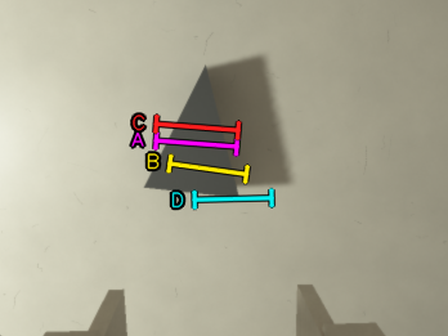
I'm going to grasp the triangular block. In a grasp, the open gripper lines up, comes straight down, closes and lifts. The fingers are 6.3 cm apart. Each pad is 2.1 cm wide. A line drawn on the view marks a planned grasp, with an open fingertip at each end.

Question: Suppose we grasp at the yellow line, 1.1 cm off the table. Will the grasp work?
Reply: No
